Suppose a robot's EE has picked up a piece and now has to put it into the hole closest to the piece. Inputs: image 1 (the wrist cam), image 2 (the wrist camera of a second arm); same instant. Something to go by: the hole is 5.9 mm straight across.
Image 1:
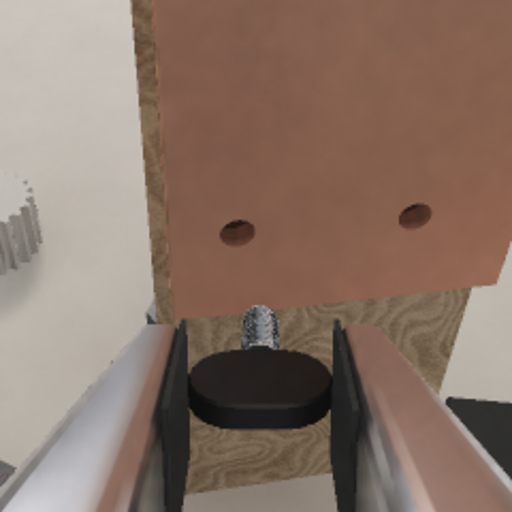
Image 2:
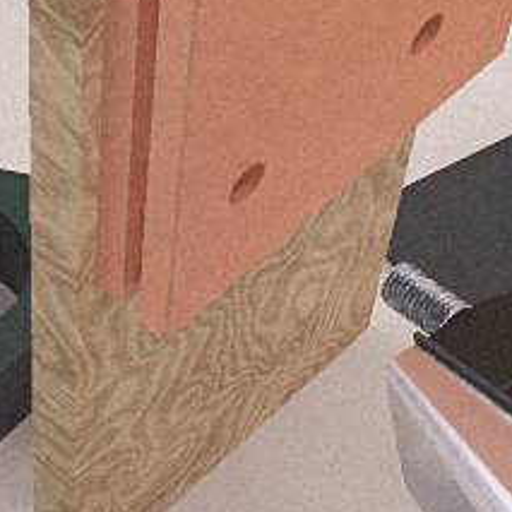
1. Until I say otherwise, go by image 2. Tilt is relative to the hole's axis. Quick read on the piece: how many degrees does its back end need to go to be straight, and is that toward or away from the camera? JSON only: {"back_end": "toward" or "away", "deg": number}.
{"back_end": "away", "deg": 24}

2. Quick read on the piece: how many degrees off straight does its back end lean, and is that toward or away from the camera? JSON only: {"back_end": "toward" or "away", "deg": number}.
{"back_end": "toward", "deg": 24}

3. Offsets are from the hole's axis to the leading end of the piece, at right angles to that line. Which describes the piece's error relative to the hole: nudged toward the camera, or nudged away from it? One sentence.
It's nudged toward the camera.

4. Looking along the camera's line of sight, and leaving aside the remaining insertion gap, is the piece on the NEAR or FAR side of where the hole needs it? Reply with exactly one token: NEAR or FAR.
NEAR

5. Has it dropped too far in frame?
No

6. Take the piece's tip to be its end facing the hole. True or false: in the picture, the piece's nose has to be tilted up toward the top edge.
True

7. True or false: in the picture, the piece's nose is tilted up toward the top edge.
False
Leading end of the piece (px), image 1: [260, 320]
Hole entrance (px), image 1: [237, 233]
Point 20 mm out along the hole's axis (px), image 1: [258, 331]
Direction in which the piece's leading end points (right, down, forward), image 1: [0.01, -0.25, 0.97]
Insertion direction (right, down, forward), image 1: [-0.17, -0.60, 0.79]
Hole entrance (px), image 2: [246, 184]
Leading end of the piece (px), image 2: [396, 283]
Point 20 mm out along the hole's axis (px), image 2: [384, 294]
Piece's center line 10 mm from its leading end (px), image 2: [458, 327]
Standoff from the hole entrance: 21 mm
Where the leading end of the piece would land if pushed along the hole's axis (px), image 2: [249, 165]
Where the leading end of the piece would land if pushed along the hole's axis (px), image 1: [237, 217]

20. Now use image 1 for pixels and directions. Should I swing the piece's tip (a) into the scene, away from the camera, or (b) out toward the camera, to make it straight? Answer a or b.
b

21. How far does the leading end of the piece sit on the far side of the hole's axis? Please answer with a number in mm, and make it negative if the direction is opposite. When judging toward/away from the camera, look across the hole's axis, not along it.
-4

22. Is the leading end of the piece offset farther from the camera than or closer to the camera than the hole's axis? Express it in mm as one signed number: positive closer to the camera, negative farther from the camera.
4
